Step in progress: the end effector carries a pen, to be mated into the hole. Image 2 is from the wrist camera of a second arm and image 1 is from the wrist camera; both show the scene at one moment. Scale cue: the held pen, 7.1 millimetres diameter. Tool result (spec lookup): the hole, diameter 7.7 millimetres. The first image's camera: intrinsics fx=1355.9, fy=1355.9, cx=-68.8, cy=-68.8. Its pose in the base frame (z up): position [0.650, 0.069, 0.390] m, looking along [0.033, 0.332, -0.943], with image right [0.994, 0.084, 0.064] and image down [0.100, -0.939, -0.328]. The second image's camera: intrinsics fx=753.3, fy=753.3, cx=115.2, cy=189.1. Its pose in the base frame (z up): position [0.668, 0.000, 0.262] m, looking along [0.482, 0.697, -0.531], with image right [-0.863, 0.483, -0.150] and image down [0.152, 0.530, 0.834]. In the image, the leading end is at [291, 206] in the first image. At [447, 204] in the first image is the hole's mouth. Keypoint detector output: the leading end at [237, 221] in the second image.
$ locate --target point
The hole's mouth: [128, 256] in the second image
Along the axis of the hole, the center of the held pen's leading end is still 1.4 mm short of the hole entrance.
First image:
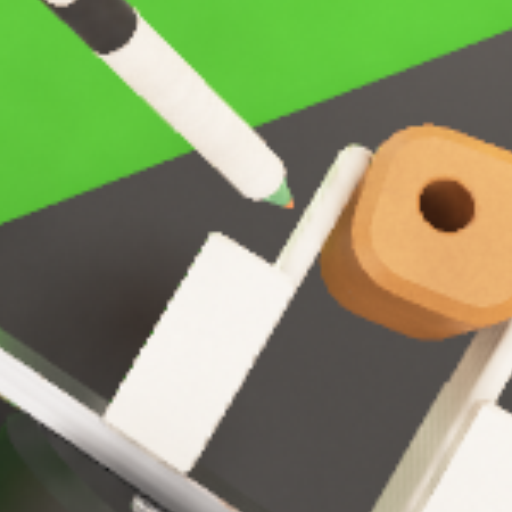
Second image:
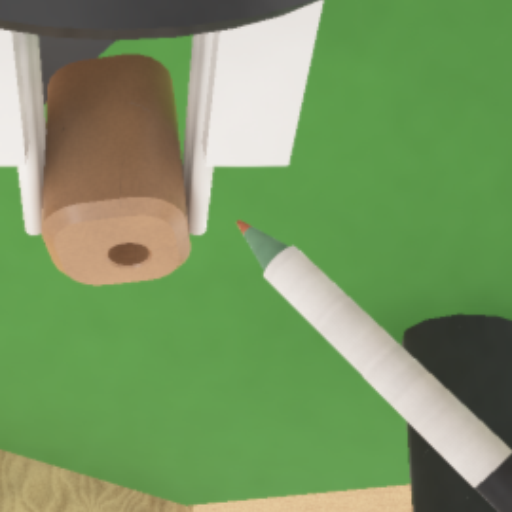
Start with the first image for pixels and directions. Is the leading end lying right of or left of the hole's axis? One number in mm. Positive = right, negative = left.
-22.1

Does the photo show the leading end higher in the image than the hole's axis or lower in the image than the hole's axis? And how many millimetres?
0.0 mm

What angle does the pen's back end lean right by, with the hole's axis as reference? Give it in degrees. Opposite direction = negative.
-29

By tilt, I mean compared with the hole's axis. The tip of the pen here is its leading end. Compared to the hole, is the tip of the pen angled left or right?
Right.

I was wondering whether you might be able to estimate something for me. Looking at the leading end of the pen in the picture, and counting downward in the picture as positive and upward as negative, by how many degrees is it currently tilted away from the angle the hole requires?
+18°

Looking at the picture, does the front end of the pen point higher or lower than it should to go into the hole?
lower
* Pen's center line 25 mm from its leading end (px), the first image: [212, 127]
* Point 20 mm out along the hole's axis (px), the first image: [481, 181]
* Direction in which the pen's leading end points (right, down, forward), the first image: [0.59, 0.54, 0.60]
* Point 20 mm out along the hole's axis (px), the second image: [133, 356]
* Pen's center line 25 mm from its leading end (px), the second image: [347, 327]
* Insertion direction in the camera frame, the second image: [-0.02, -0.79, 0.62]
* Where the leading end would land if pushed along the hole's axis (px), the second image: [236, 214]
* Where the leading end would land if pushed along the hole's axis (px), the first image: [290, 208]
